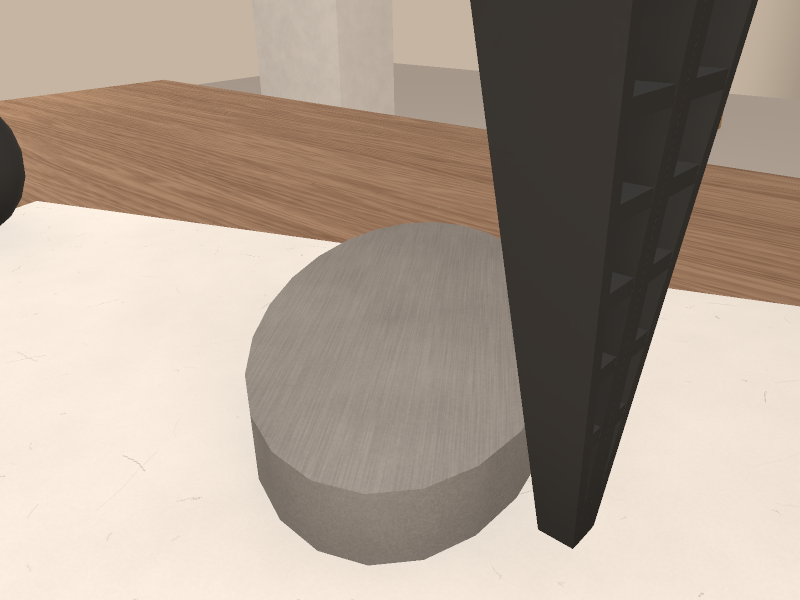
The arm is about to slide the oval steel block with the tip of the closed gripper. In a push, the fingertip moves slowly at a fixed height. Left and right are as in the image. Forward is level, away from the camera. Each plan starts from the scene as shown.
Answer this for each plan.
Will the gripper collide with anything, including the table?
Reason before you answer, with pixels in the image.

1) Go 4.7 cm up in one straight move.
Path of the gripper's tip: [565, 527] to [590, 314]
Height above the table: 0.7 cm to 5.5 cm
Nothing is in the way.
Answer: No.

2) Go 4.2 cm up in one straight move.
Path of the gripper's tip: [565, 527] to [587, 341]
Height above the table: 0.7 cm to 4.9 cm
Nothing is in the way.
Answer: No.

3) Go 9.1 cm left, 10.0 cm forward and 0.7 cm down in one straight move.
Path of the gripper's tip: [565, 527] to [226, 327]
Height above the table: 0.7 cm to 0.1 cm
After 1.2 cm, a finger hits the oval steel block at [502, 446].
Answer: Yes.
